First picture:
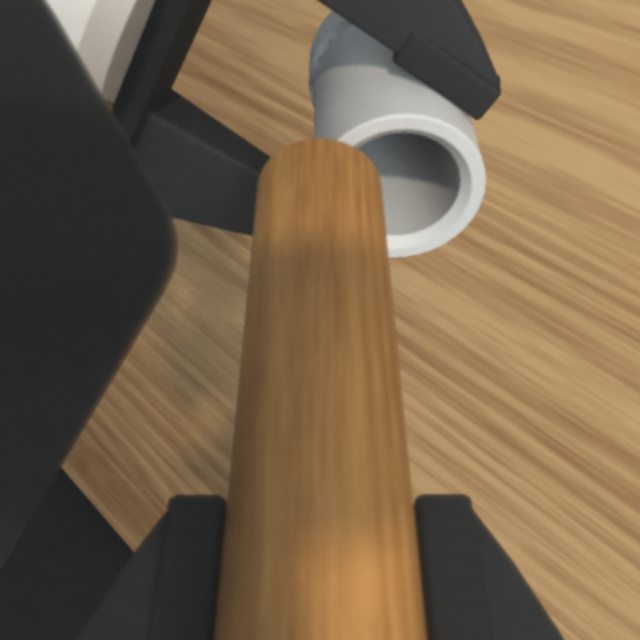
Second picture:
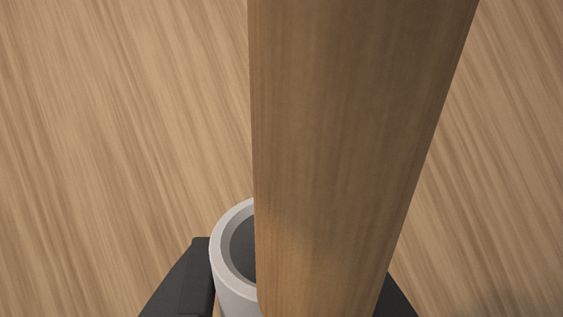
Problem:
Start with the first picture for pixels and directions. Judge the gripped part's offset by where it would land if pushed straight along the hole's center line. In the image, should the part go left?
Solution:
No
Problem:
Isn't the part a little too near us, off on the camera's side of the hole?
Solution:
Yes
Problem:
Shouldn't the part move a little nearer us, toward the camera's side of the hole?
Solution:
No
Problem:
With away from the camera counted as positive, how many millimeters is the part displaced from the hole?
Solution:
-2.0 mm
